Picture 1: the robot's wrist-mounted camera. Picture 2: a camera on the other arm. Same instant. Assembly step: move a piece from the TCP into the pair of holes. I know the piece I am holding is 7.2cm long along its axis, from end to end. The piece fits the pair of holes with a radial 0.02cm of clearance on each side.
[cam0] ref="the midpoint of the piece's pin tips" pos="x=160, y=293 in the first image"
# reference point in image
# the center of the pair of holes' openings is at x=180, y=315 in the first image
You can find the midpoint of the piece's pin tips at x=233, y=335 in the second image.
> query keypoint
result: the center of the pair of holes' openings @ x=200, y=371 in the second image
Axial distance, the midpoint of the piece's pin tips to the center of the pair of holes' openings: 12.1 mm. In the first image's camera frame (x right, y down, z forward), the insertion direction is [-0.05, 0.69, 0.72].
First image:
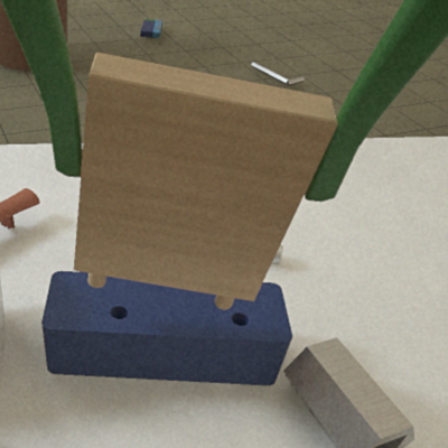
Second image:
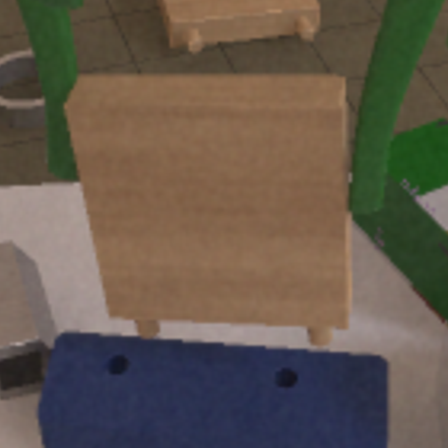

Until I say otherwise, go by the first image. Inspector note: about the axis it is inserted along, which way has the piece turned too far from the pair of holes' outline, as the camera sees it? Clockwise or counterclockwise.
clockwise
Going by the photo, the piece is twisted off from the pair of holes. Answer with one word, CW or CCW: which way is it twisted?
CW
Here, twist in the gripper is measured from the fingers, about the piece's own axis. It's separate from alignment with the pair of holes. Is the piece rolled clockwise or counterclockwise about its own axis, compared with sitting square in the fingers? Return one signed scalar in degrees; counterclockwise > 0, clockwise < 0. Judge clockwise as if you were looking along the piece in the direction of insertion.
1.0
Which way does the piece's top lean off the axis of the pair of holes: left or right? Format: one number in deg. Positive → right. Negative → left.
6.2
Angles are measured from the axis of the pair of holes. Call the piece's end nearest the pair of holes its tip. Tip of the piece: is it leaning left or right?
Left.
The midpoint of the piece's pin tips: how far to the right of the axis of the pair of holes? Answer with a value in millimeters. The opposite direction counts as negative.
-8
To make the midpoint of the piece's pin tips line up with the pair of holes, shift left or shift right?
Right
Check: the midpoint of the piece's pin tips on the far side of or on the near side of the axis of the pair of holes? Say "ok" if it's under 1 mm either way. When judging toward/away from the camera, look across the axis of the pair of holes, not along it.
Near side
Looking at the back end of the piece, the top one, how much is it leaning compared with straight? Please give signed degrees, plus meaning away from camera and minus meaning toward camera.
-3.3°
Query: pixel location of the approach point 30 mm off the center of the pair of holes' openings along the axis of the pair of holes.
x=190, y=248
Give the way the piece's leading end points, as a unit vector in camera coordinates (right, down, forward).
[-0.15, 0.63, 0.76]
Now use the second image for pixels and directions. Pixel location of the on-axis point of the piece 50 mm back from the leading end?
x=214, y=172
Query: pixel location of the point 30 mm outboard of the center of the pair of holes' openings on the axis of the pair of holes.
x=199, y=289
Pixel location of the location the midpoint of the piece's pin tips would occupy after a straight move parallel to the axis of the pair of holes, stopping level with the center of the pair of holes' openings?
x=232, y=367
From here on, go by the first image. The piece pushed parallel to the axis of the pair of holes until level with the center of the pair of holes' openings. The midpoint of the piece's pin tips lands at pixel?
x=157, y=318
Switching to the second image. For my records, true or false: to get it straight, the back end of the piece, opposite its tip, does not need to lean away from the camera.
True
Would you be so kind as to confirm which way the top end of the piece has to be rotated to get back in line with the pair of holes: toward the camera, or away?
Toward
